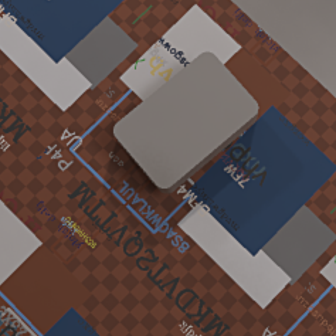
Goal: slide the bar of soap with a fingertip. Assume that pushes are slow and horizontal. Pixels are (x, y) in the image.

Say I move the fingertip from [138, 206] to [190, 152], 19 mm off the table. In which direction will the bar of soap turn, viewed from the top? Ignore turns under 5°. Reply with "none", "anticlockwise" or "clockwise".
anticlockwise
